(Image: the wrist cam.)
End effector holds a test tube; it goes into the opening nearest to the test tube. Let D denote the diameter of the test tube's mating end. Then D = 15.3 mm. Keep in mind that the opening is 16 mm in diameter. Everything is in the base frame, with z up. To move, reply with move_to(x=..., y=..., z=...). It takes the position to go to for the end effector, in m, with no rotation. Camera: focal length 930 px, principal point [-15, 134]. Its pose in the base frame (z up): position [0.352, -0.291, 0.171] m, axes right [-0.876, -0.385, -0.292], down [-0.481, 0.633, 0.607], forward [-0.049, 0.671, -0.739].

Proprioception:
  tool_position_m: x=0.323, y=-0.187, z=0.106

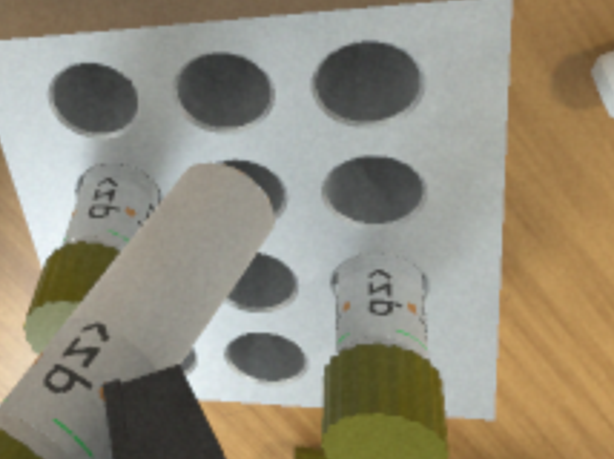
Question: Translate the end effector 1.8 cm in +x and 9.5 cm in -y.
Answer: move_to(x=0.341, y=-0.282, z=0.106)
